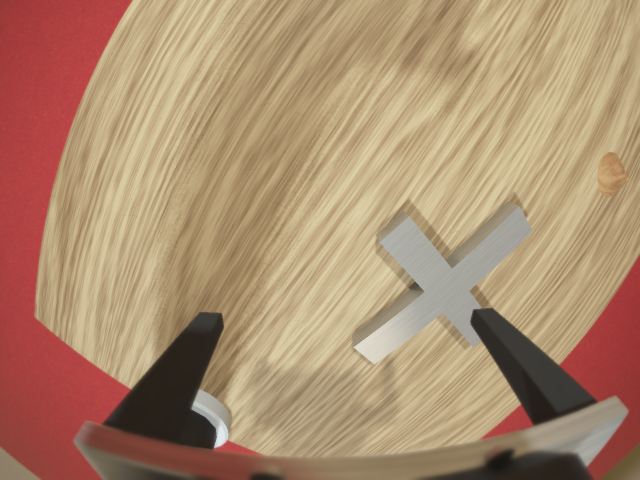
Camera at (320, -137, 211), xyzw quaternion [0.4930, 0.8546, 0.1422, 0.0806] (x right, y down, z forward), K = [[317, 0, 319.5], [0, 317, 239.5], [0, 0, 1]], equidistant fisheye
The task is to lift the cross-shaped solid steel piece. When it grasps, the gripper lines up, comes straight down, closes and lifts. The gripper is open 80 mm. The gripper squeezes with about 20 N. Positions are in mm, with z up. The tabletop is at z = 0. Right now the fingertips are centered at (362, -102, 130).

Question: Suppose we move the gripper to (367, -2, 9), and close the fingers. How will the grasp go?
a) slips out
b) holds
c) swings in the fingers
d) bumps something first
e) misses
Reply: b

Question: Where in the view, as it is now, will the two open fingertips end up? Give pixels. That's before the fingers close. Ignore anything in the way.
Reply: (392, 291) and (487, 287)

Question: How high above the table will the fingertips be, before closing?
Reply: 9 mm
